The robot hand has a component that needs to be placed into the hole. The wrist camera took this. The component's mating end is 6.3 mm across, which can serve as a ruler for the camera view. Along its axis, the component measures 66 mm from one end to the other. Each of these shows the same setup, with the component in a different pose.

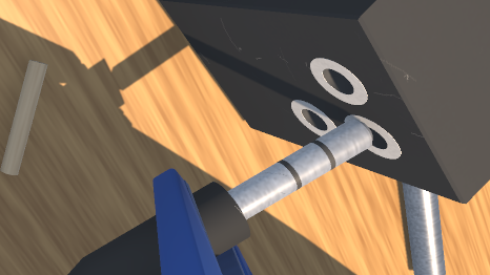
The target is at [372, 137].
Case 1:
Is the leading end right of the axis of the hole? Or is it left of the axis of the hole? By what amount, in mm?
left, 1.8 mm
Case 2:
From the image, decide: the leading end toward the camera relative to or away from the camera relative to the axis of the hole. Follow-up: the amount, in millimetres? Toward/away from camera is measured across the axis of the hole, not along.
toward, 1.7 mm
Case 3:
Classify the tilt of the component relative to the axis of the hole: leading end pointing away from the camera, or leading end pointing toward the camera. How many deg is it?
away, 5 deg

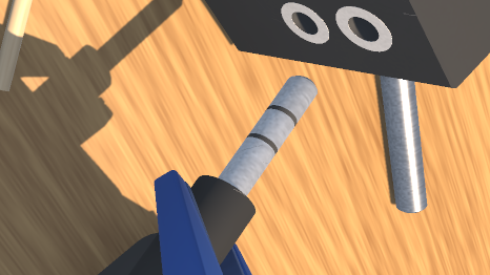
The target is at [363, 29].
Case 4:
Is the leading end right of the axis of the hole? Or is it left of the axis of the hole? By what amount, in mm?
left, 0.9 mm
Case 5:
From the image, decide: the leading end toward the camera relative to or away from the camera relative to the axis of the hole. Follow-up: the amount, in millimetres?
away, 6.0 mm
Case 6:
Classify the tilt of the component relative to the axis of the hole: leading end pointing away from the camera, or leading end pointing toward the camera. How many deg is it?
away, 9 deg

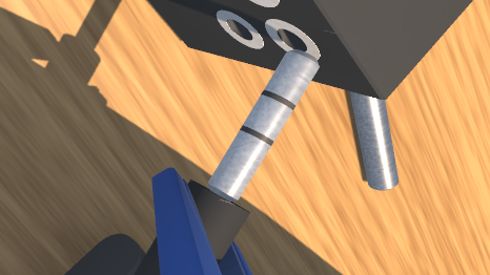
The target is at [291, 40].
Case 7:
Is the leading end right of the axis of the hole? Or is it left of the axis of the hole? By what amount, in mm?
right, 3.7 mm
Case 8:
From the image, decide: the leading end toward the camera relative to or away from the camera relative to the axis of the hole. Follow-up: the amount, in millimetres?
toward, 3.4 mm
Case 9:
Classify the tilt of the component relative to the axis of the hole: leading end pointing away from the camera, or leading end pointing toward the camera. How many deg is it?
toward, 9 deg
